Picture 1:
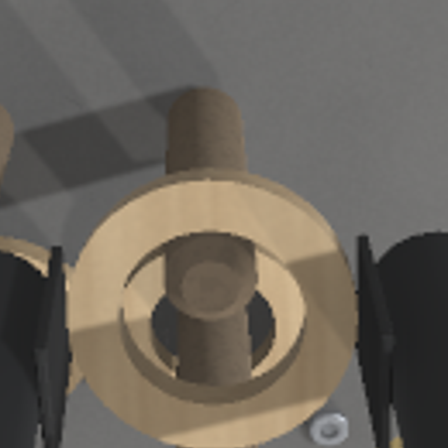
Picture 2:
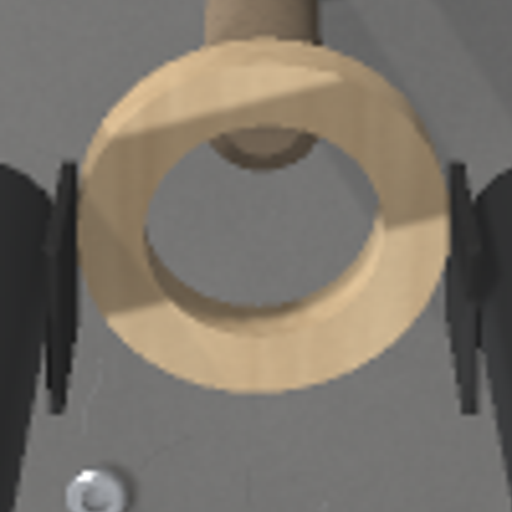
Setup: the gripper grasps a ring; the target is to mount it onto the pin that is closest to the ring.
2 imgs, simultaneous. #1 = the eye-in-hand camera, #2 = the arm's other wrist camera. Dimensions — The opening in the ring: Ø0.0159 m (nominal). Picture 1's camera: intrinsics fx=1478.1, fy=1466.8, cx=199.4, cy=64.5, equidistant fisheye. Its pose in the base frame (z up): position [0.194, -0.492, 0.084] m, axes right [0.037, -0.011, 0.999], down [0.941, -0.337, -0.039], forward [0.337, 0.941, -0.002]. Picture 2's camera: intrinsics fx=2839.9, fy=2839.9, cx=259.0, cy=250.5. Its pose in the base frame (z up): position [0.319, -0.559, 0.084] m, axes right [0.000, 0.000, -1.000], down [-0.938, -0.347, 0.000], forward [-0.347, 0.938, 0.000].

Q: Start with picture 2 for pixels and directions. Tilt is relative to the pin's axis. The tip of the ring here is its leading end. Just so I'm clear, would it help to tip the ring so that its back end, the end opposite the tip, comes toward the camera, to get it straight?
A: Yes
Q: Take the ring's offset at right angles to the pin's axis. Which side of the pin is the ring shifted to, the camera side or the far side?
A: The far side, 3.2 mm.
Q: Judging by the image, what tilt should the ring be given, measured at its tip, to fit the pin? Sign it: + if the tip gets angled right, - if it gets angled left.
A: 4°
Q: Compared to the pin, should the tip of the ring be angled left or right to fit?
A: Right.
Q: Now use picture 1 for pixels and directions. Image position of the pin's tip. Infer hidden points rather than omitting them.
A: (210, 287)
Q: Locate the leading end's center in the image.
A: (213, 303)
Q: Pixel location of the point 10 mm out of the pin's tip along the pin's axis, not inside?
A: (213, 341)
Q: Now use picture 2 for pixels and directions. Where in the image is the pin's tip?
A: (263, 118)
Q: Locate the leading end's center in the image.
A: (260, 203)
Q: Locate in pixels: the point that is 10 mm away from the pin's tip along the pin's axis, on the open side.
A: (263, 163)
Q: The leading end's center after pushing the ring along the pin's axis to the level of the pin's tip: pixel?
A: (260, 162)
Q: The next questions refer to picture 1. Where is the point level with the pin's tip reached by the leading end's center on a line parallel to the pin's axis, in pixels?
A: (211, 256)
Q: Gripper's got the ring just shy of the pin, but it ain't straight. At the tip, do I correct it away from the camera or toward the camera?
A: Toward
